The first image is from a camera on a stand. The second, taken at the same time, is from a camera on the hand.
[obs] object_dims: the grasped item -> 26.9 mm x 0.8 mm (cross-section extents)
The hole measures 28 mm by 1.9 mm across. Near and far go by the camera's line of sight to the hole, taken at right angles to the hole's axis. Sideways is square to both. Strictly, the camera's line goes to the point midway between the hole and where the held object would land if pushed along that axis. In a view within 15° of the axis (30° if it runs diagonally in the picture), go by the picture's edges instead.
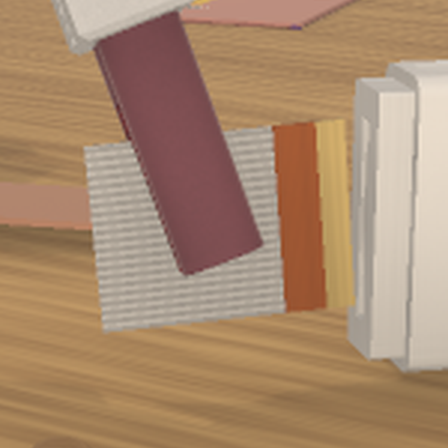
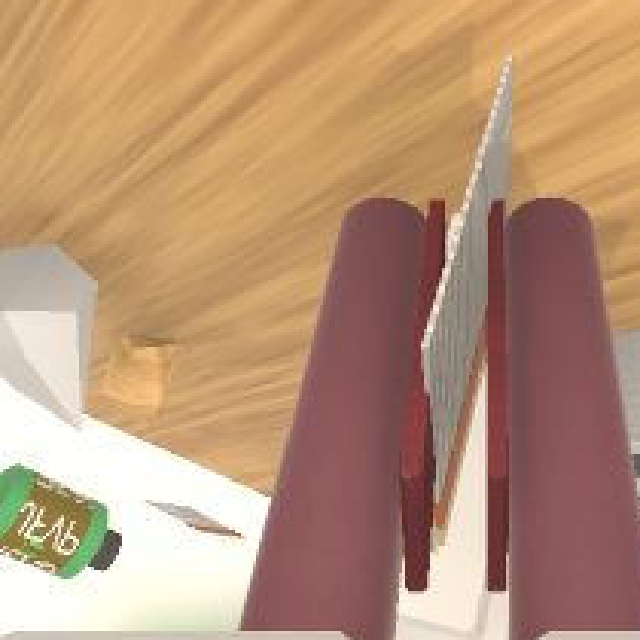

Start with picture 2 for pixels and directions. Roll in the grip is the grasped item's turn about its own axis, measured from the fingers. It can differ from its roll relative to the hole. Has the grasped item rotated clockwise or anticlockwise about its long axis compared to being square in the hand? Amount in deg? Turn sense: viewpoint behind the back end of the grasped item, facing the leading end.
clockwise, 13°
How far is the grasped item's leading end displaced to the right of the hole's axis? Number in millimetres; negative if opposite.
+1.2
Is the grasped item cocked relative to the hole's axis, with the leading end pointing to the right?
no
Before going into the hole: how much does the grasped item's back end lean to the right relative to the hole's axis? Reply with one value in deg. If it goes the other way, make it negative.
+9
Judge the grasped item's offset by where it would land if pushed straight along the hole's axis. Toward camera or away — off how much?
1.7 mm toward the camera.
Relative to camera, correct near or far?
Far
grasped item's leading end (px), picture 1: [349, 213]
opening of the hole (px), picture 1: [362, 220]
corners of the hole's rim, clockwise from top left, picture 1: [364, 119], [368, 121], [361, 318], [357, 315]
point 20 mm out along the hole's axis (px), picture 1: [223, 227]
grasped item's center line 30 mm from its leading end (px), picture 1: [136, 236]
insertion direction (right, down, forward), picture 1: [0.98, -0.08, 0.17]
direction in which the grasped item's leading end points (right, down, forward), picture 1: [0.99, -0.11, 0.01]
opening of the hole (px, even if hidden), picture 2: [462, 382]
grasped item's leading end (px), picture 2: [476, 387]
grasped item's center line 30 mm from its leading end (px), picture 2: [475, 218]
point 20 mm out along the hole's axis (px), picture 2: [426, 295]
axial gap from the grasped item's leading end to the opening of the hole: 1.4 mm
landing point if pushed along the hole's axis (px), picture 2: [478, 392]
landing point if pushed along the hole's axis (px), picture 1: [359, 212]
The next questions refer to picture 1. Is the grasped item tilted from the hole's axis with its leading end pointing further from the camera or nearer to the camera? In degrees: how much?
nearer, 9°
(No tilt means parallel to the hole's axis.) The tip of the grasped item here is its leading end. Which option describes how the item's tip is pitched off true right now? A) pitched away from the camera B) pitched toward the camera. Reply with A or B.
B
